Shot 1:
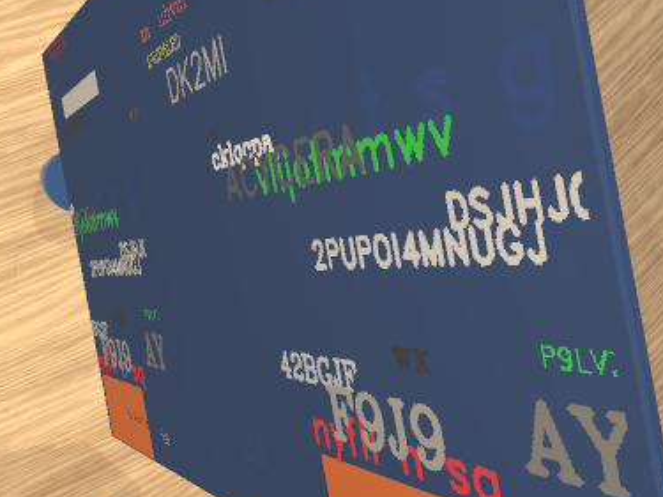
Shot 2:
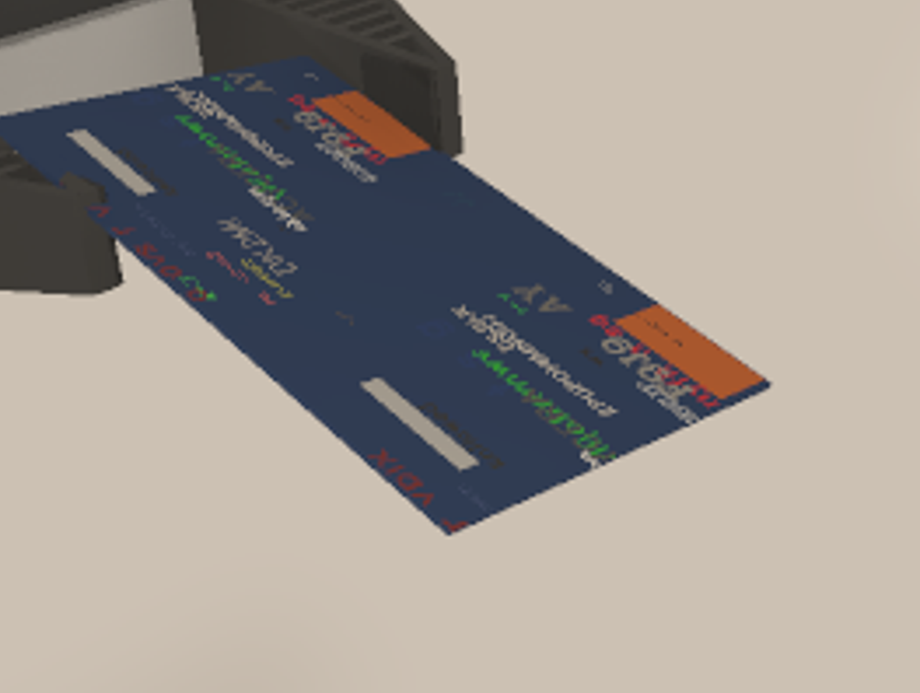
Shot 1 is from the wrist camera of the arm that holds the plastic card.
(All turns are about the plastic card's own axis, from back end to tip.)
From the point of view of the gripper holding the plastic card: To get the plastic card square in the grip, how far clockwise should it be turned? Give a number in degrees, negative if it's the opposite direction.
10

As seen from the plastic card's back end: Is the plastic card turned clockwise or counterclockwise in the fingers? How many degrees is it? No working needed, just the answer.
counterclockwise, 10°

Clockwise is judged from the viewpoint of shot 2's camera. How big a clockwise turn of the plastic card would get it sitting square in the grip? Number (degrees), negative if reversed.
-10
